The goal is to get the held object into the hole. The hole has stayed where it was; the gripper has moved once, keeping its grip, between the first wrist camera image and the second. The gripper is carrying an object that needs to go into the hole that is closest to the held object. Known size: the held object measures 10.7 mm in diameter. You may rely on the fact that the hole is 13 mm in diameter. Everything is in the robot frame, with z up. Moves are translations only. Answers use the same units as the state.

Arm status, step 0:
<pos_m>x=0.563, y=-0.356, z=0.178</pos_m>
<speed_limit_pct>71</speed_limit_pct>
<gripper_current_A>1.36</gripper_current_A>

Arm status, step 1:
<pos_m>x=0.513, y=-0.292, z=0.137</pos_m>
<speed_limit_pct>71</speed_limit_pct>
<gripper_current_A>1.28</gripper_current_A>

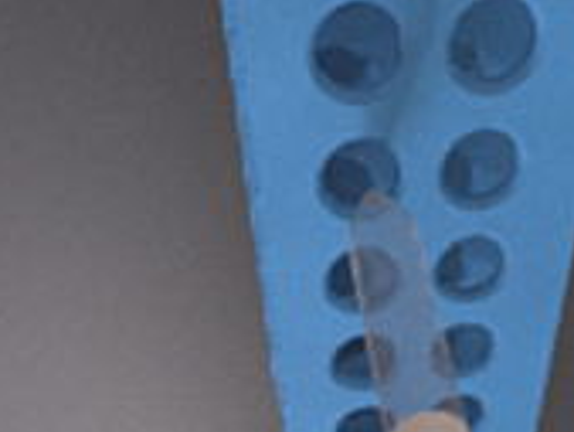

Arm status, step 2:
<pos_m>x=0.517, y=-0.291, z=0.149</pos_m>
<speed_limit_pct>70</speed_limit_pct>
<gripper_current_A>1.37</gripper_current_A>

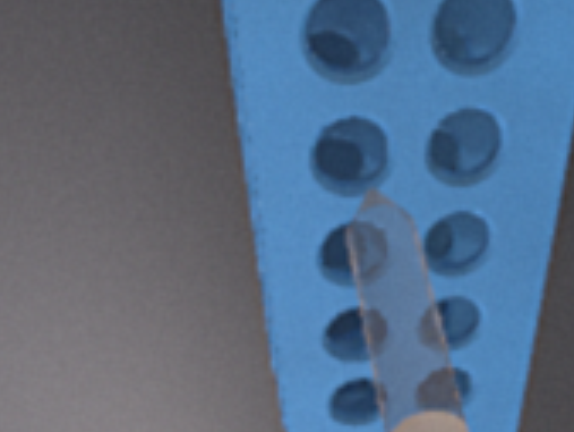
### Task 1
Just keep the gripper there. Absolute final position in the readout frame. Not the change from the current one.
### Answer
x=0.517, y=-0.291, z=0.149
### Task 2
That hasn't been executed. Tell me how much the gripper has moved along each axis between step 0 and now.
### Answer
x=-0.046, y=0.065, z=-0.029
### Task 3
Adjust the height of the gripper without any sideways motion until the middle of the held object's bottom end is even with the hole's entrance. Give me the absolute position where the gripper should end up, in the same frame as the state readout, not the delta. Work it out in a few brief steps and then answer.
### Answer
Now at x=0.517, y=-0.291, z=0.149
Move by x=0.000, y=0.000, z=-0.015
x: 0.517 + 0.000 = 0.517
y: -0.291 + 0.000 = -0.291
z: 0.149 - 0.015 = 0.134
Answer: x=0.517, y=-0.291, z=0.134
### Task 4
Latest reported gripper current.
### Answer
1.37 A
